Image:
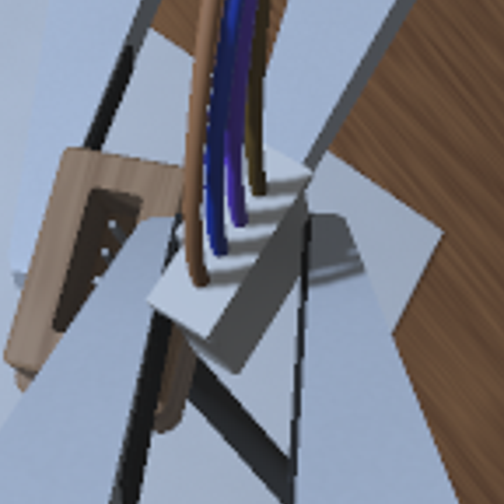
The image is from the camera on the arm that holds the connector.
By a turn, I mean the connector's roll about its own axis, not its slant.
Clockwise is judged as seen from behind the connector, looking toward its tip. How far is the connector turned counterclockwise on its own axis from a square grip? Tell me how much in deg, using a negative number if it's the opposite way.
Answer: -32
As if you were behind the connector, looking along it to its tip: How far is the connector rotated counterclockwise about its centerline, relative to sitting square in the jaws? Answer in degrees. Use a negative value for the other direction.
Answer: -32
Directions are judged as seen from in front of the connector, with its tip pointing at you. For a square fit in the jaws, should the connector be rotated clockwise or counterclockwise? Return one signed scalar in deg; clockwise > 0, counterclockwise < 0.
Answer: 32
